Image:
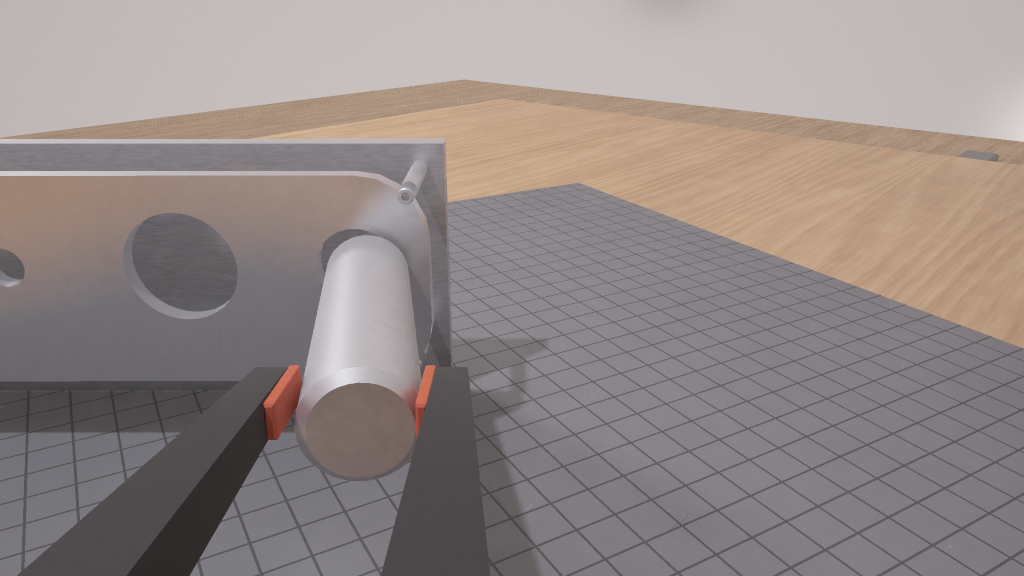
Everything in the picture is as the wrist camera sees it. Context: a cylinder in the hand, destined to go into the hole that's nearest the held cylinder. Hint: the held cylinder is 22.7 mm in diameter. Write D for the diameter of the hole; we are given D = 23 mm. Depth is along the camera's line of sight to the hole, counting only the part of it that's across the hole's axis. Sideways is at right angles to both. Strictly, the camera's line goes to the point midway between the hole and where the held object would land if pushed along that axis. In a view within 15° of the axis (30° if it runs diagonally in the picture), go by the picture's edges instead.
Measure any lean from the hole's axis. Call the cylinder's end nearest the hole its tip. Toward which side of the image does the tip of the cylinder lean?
Left
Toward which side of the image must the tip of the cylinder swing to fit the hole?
Right
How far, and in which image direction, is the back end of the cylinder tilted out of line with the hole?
7.0° to the right
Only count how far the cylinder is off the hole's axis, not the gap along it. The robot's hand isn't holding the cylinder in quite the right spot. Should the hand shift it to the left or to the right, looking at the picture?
It should shift it to the left.
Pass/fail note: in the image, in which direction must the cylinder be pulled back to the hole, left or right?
Left
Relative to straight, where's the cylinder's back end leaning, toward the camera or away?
It's leaning toward the camera.
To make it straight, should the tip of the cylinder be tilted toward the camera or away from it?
The tip should be tilted 6.8° toward the camera.
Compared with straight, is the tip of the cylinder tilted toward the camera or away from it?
The tip is tilted 6.8° away from the camera.
